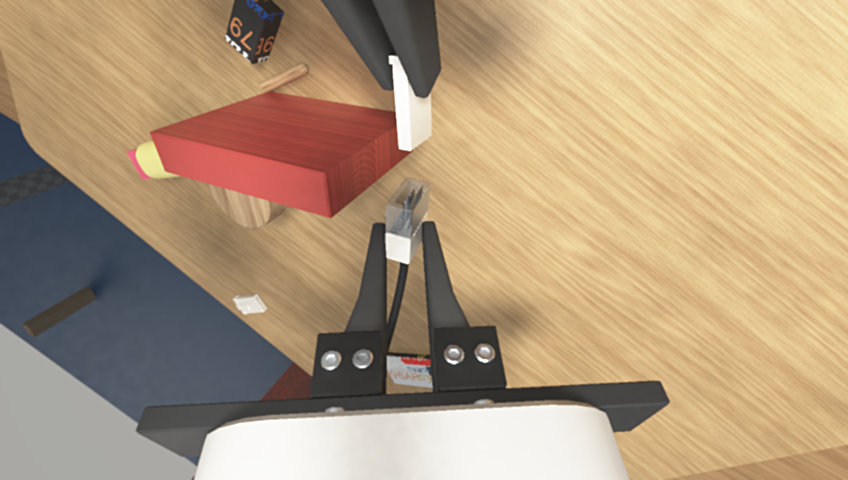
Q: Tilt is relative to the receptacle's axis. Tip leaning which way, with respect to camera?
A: Toward the camera.

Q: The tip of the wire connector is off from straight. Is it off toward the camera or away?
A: toward

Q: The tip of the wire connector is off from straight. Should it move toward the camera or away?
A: away

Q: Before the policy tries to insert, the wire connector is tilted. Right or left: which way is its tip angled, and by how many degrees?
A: Right, 6 degrees

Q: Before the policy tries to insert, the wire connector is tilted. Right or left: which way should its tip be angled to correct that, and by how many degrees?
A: Left, 6 degrees

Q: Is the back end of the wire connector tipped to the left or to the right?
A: left

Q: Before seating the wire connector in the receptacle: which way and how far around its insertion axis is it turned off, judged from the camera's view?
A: clockwise 9°

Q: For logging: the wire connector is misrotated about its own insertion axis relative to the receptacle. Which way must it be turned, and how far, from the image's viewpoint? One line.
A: counterclockwise 9 degrees

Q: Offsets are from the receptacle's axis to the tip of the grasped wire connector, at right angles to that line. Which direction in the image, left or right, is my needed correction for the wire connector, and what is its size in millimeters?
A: Left, 1.3 mm

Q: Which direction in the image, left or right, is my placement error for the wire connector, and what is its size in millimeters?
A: Right, 1.3 mm

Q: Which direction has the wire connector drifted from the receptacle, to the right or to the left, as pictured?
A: It has drifted to the right.

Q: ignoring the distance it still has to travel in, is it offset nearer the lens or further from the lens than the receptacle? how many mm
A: further from the lens, 4.6 mm

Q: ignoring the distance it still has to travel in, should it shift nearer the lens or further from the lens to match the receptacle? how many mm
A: nearer the lens, 4.6 mm

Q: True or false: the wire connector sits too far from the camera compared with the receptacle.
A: True
